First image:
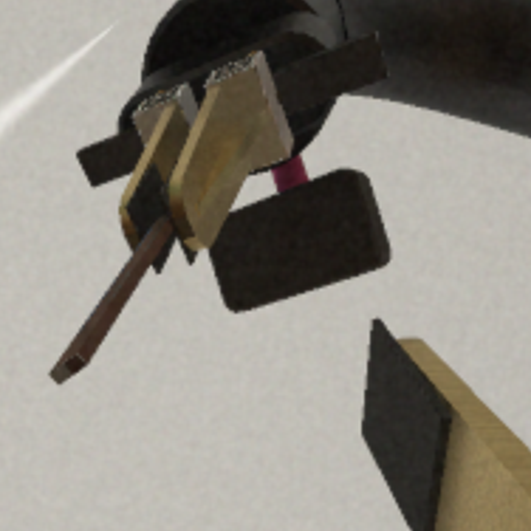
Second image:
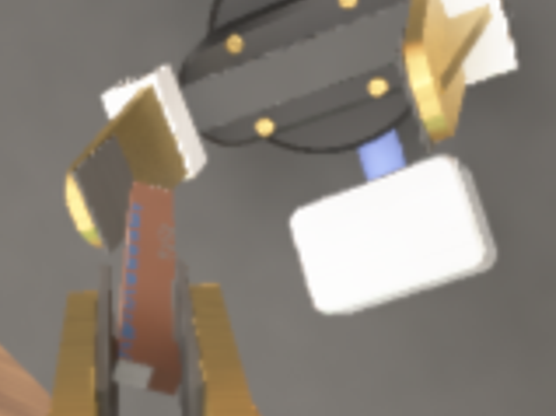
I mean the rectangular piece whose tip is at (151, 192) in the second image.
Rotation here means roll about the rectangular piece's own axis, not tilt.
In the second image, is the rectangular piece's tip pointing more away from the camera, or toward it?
away
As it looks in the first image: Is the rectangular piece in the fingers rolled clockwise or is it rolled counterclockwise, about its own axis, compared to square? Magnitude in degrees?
counterclockwise, 19°
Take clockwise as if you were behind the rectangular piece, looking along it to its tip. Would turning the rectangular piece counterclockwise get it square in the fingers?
yes
